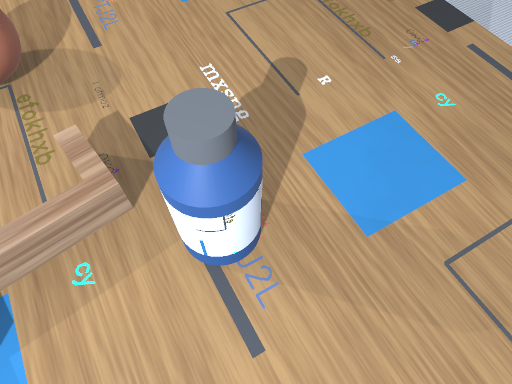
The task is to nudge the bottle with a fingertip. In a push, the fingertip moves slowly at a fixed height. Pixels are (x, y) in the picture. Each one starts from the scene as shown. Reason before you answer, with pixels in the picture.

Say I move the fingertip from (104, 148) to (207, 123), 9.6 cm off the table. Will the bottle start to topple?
Center of mass: (214, 191)
The push is 9.6 cm up, and the edge of the base is 2.5 cm past the center of mass.
Tipping takes table friction over about 0.3, and most tables have more.
Answer: Yes

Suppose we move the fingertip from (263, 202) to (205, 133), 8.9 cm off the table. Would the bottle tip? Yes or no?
Center of mass: (214, 191)
The push is 8.9 cm up, and the edge of the base is 2.5 cm past the center of mass.
Tipping takes table friction over about 0.3, and most tables have more.
Answer: Yes
